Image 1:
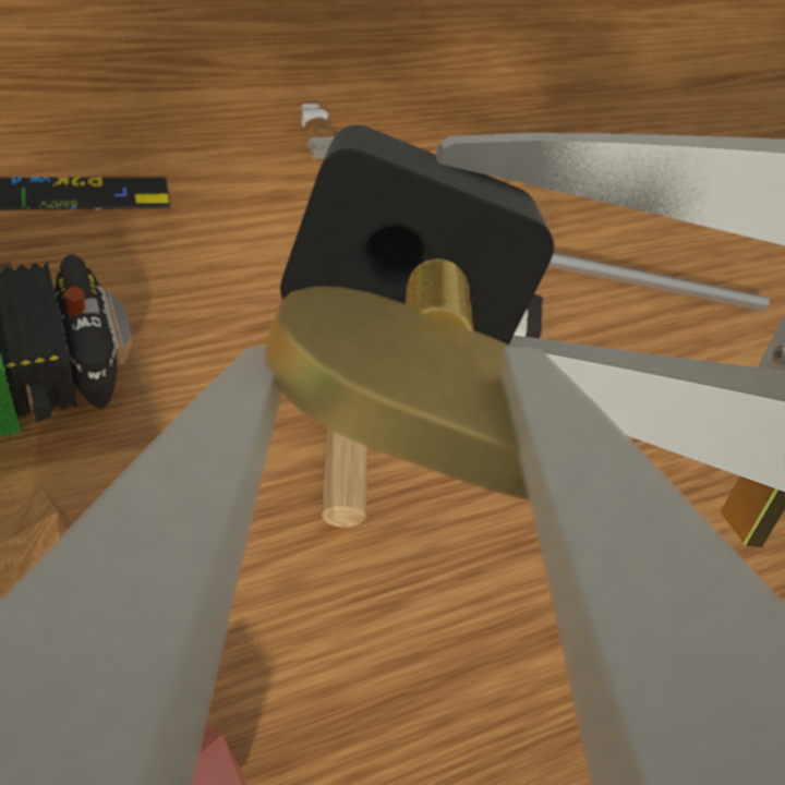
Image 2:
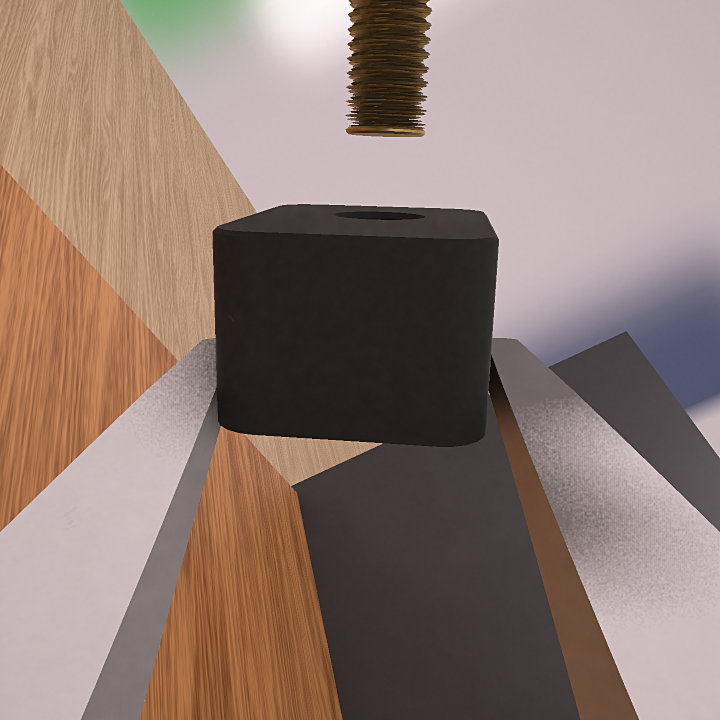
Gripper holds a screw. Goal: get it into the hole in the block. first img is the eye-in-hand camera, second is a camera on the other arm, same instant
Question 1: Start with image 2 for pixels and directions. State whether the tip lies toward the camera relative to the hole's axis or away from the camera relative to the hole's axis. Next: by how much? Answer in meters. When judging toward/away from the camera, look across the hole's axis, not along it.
0.007 m toward
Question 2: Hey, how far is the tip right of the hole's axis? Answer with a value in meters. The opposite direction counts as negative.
0.001
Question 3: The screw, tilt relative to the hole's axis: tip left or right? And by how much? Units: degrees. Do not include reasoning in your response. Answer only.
0.5° left
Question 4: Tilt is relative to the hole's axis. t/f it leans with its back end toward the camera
false
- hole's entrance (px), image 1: (394, 257)
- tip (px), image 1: (437, 287)
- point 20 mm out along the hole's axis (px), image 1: (392, 299)
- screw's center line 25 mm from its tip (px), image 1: (438, 348)
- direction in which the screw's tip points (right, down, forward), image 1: [0.05, -0.44, 0.90]
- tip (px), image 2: (385, 135)
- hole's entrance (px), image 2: (379, 215)
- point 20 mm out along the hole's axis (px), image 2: (383, 55)
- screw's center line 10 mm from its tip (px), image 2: (388, 47)
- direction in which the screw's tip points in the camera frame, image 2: [-0.03, 0.97, 0.24]
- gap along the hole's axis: 0.010 m
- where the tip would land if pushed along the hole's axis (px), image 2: (382, 220)
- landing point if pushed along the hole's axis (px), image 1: (435, 266)
